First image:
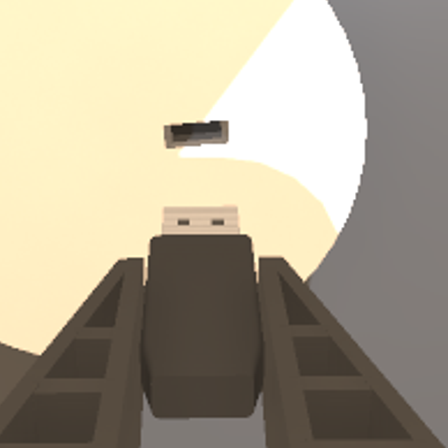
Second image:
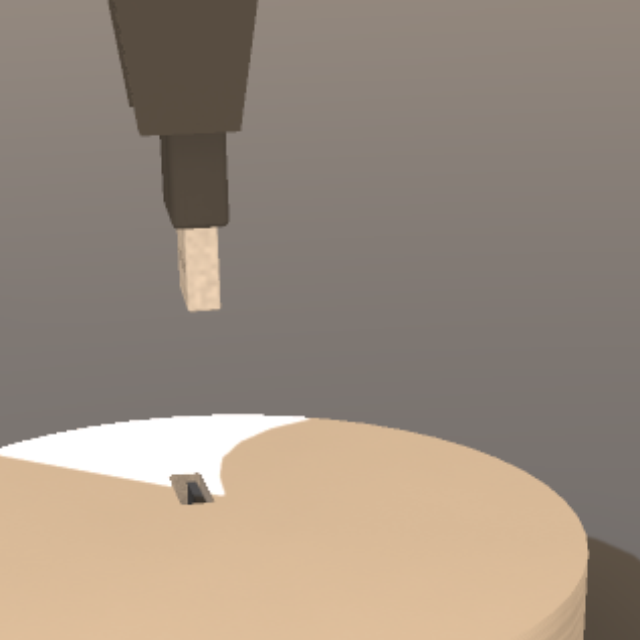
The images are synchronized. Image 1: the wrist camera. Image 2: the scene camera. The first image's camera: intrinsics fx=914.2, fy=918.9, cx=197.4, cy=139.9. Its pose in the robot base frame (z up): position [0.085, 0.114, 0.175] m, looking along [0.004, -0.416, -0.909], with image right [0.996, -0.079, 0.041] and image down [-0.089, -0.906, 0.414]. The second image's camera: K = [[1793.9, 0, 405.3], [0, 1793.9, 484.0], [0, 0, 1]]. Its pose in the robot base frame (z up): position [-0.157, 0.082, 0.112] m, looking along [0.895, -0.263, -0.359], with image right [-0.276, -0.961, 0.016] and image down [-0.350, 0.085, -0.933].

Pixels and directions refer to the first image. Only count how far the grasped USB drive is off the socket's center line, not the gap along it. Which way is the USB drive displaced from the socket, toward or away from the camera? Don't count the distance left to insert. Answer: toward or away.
away
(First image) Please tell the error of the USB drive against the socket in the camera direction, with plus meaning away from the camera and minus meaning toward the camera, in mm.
+2 mm
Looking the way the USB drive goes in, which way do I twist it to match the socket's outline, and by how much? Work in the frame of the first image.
Counterclockwise, 4°
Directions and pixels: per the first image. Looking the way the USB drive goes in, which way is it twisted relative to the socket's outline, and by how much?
Clockwise, 4°
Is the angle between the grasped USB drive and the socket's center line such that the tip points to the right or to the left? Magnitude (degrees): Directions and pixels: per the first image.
right, 2 degrees
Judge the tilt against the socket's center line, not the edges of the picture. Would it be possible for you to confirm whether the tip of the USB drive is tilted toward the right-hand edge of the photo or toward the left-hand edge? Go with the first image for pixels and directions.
It is tilted toward the right-hand edge.
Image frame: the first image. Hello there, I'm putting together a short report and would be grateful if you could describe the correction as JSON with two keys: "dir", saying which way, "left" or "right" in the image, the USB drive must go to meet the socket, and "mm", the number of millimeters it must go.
{"dir": "right", "mm": 1}
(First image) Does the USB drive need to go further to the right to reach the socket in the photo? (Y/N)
Y
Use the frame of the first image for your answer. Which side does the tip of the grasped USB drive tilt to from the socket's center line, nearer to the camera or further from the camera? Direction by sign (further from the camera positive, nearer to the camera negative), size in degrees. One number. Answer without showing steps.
2
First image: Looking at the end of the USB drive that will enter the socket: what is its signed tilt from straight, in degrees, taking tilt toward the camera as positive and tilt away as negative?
-2°
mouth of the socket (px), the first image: (196, 134)
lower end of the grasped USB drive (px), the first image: (200, 218)
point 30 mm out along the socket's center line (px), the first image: (204, 211)
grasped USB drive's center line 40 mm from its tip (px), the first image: (202, 372)
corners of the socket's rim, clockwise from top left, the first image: (163, 125), (228, 119), (230, 143), (165, 148)
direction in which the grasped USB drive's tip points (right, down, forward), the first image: [0.00, -0.39, 0.92]
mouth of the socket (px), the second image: (190, 488)
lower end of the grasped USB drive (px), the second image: (200, 298)
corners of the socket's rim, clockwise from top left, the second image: (167, 475), (200, 472), (215, 502), (181, 505)
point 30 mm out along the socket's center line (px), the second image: (185, 288)
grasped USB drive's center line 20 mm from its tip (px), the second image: (193, 156)
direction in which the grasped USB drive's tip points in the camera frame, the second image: [0.00, 0.92, 0.40]
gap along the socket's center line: 29 mm
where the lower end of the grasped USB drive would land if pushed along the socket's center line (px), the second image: (205, 488)
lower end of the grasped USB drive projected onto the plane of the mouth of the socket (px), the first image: (194, 143)
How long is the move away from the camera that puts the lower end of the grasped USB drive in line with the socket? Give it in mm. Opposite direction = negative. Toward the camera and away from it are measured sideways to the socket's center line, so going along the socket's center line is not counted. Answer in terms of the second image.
0
